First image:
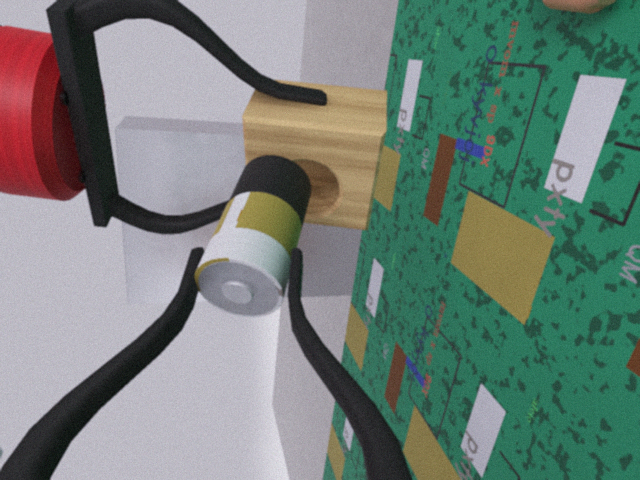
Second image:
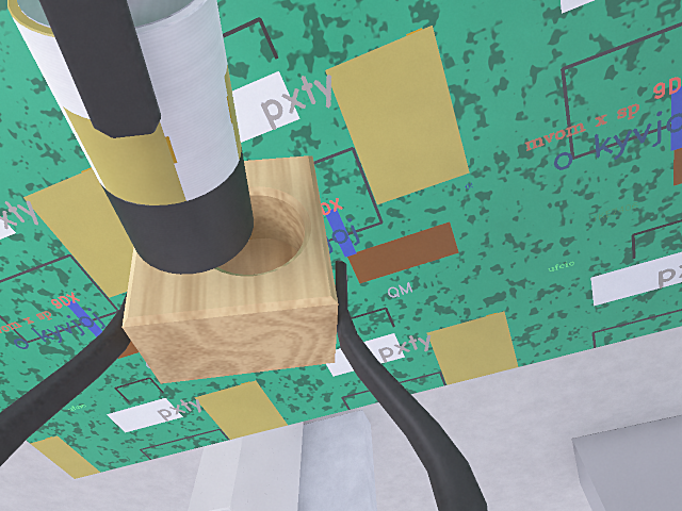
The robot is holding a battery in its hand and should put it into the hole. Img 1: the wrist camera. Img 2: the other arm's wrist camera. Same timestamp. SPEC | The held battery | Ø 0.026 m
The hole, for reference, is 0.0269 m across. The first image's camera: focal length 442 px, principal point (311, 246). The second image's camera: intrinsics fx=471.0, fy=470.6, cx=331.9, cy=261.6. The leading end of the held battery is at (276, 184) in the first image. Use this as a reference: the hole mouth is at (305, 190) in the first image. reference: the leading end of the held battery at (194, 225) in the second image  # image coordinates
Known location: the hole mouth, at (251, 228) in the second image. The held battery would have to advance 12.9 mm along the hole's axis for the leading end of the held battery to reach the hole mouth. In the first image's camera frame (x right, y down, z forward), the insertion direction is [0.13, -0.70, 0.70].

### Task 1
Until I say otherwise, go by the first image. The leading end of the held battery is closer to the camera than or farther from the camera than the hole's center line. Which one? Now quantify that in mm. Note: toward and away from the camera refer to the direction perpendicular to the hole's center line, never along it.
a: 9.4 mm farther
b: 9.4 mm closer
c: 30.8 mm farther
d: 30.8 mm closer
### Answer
b

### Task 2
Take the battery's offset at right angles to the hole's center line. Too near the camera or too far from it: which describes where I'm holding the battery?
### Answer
Too near the camera.

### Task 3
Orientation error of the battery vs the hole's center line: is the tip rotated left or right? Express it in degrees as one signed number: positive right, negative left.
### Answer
+2

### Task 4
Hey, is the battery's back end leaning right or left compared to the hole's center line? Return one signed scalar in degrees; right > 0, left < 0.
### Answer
-2

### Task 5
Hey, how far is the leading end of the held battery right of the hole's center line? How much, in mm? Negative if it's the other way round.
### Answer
-11.4

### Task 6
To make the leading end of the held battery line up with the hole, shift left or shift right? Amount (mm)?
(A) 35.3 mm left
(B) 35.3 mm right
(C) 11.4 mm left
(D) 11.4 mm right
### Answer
D
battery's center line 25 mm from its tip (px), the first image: (259, 231)
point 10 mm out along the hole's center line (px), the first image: (302, 206)
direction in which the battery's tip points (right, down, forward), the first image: [0.16, -0.70, 0.70]
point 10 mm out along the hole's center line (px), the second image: (247, 200)
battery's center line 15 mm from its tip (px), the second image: (177, 176)
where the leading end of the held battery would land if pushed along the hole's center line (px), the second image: (205, 261)
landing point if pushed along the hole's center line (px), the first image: (282, 164)
